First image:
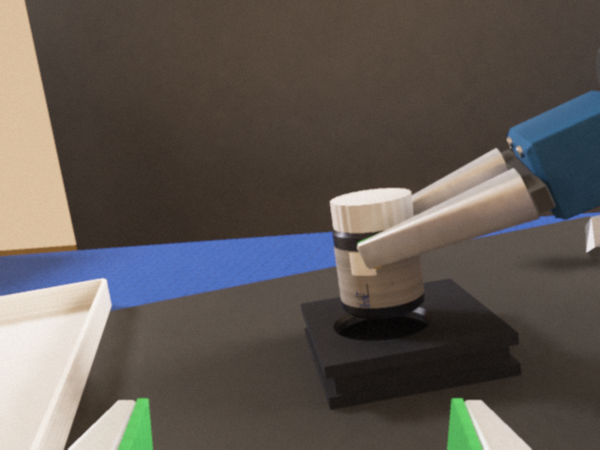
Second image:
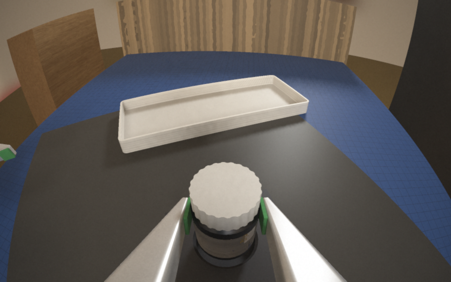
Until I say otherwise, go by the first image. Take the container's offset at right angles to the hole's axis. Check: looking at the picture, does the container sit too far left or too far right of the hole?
Too far right

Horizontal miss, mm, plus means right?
1.4 mm

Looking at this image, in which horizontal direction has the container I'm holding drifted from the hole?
To the right.
